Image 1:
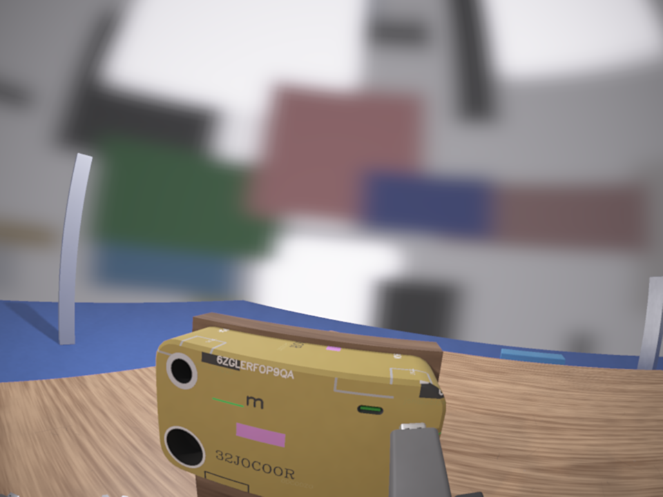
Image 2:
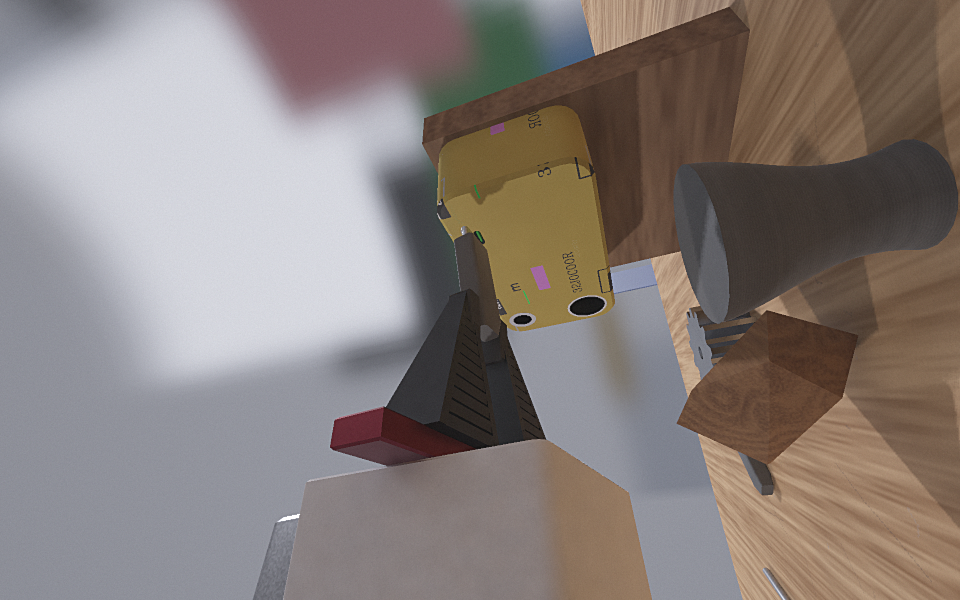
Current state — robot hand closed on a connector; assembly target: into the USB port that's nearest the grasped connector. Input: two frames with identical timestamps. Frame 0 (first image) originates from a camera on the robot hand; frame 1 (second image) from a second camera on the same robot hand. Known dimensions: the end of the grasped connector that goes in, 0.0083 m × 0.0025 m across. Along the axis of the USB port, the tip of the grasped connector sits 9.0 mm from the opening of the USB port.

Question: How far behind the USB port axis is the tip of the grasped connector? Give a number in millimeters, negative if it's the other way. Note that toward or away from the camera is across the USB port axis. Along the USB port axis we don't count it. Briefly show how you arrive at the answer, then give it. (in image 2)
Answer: Image 2: tip at (468, 232), USB port at (479, 237)
Image 1: tip at (412, 426), USB port at (370, 410)
Let g be the gap along the axis, d the offset away from image 2's camera, and s the offset to the right in image 2
s ≈ -4.2 mm
In image 2 it looks -2.3 mm out along the axis: 0.73 g + 0.68 d + 0.01 s = -2.3
In image 1 it looks 13.6 mm across the axis (right is positive): -0.93 d - 0.37 s = 13.6
Solving: g = 9.0 mm, d = -13.0 mm
Final answer: -13.0
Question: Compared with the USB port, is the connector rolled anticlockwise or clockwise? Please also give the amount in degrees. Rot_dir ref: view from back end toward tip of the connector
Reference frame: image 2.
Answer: Anticlockwise, 9°
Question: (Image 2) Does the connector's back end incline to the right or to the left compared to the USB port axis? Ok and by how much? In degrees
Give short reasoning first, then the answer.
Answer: Tip at (468, 232)
30 mm back along its center line: (478, 293)
If it were straight, that would be at (470, 295)
The difference has a component of 8.7 px to the right
At about 2.9 px/mm, that's 8.7 / 2.9 = 3.0 mm
Its back end leans asin(3.0 / 30) = 6° that way, so its tip points to the left
Final answer: Right, 6°
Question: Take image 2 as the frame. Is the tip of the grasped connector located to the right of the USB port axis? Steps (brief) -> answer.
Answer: Tip at (468, 232), USB port at (479, 237)
Gap along the axis ≈ 9.0 mm
Pushed straight in, it lands at (468, 215)
Its miss has a component of 10.3 px to the left
Scale that way ≈ 2.43 px/mm
Offset = 10.3 / 2.43 = 4.2 mm
Final answer: No
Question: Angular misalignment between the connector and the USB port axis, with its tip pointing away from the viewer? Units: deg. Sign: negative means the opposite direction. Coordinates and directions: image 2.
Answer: 2
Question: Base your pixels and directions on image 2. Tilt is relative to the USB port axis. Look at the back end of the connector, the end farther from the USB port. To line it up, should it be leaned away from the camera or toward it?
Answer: Away
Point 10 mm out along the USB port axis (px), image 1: (368, 423)
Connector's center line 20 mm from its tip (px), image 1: (416, 466)
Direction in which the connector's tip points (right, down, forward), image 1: [0.17, -0.04, 0.99]
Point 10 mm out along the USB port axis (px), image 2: (480, 255)
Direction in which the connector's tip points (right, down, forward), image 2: [-0.13, -0.80, 0.59]
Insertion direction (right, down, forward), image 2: [-0.03, -0.82, 0.57]
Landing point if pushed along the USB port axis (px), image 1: (410, 414)
